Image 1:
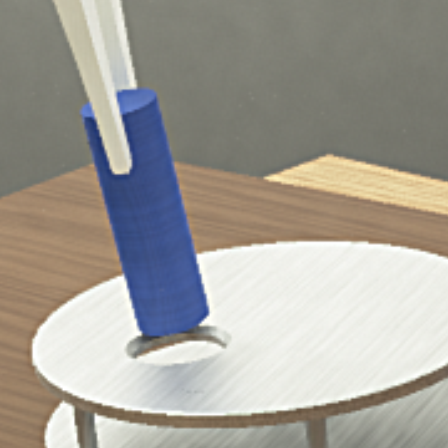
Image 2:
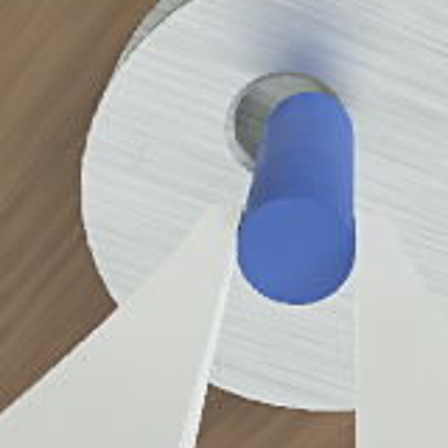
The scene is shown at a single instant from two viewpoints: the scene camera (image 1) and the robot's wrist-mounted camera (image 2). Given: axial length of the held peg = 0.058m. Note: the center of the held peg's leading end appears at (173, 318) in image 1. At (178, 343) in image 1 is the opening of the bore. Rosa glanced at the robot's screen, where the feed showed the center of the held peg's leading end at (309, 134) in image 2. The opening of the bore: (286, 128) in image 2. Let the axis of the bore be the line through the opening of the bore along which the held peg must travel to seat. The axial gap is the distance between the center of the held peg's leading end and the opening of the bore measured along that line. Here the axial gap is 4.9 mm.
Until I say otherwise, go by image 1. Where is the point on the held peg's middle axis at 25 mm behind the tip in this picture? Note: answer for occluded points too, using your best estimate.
(150, 228)
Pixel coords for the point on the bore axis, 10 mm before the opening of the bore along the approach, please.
(173, 306)
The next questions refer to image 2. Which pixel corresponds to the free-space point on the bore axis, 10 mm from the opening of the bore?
(286, 149)
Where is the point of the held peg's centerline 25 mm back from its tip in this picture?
(304, 176)
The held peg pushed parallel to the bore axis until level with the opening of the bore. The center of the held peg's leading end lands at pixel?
(308, 124)
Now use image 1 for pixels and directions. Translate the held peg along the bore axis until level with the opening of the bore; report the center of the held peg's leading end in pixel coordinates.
(175, 336)
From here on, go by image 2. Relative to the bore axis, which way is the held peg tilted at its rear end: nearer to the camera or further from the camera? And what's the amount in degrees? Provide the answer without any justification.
6 deg nearer
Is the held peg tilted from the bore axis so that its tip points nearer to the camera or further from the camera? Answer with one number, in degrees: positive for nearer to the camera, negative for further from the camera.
-6
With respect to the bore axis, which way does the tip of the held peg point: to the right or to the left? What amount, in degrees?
3 deg right
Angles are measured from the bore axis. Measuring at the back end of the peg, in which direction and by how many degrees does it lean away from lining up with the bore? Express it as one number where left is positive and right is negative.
+3°
